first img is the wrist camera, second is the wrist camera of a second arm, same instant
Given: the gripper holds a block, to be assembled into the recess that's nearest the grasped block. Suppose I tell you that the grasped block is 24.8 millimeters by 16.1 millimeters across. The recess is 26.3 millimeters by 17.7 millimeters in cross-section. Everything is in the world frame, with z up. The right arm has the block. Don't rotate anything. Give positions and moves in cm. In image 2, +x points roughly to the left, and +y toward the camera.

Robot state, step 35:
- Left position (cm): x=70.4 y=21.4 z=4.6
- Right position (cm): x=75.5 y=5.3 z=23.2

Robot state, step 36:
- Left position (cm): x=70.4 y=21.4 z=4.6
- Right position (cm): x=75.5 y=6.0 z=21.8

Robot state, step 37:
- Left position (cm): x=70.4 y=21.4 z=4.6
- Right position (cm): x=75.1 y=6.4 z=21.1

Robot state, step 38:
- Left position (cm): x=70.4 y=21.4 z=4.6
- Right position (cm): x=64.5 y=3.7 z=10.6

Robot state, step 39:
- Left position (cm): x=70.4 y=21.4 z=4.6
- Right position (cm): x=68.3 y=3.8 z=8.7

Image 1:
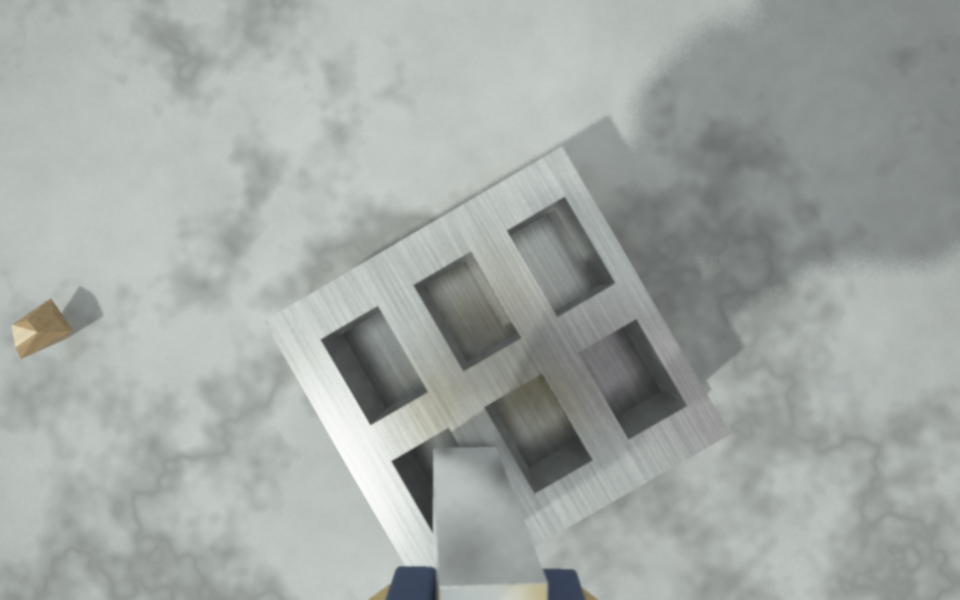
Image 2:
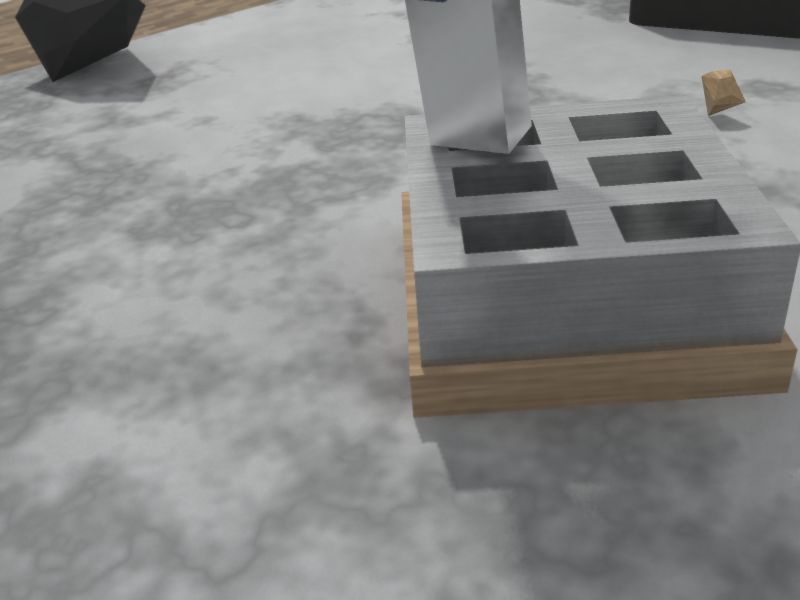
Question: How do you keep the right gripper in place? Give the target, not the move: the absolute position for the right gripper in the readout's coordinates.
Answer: x=68.3 y=3.8 z=8.7
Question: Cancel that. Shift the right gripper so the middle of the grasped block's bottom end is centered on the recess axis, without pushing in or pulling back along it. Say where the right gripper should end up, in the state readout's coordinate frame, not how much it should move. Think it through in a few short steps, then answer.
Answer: Now at x=68.3 y=3.8 z=8.7
Move by x=-0.4 y=-0.4 z=0.0
x: 68.3 - 0.4 = 67.9
y: 3.8 - 0.4 = 3.4
z: 8.7 + 0.0 = 8.7
Answer: x=67.9 y=3.4 z=8.7
